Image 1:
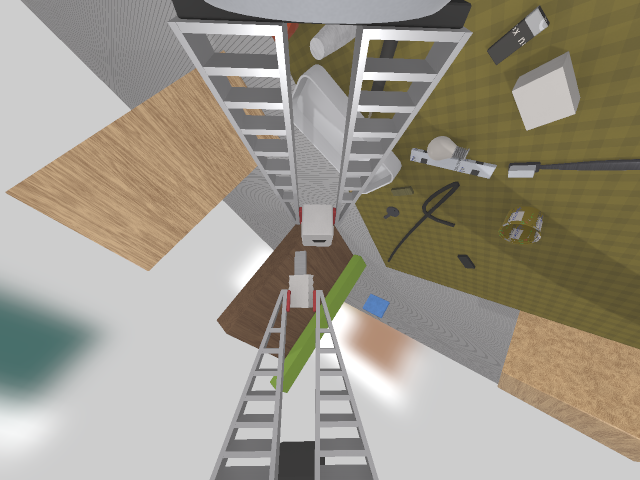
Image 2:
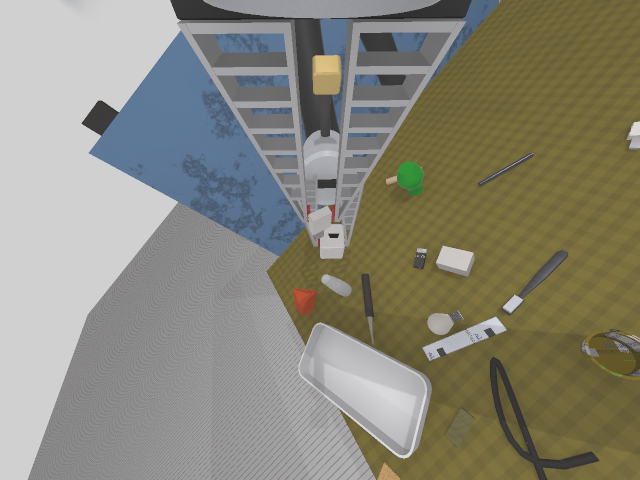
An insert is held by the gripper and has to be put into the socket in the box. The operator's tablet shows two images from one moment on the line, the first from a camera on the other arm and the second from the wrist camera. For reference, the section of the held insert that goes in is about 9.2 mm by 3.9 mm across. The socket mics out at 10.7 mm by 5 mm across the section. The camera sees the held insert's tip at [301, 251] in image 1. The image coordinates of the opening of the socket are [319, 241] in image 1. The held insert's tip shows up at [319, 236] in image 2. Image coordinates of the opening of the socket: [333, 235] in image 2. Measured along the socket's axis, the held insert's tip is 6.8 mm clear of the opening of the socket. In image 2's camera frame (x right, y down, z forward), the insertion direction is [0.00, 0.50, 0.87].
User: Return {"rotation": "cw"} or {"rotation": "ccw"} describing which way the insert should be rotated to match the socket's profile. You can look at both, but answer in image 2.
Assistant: {"rotation": "cw"}
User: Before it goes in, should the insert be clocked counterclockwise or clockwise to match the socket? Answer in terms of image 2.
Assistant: clockwise
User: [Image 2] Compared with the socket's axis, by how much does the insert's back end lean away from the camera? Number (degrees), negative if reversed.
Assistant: -6
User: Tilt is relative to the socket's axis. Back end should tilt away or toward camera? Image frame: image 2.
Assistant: away
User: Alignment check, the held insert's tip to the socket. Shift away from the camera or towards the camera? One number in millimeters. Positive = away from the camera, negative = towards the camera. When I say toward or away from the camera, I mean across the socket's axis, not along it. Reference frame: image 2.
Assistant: +5.5
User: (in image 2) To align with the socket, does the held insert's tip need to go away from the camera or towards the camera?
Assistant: Away
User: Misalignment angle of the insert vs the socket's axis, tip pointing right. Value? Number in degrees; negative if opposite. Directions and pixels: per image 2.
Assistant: -1
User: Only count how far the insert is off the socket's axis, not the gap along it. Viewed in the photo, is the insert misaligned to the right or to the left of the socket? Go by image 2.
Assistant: Left
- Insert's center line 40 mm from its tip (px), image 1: [300, 307]
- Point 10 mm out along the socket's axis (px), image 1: [319, 254]
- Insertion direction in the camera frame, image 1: [0.00, -0.94, 0.34]
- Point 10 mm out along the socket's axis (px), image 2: [334, 230]
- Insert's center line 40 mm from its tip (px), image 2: [320, 213]
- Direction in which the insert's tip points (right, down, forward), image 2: [-0.02, 0.40, 0.92]
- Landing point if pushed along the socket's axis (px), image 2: [319, 240]
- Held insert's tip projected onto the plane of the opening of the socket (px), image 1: [301, 243]
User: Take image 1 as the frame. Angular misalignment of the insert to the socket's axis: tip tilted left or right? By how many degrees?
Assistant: Left, 1°
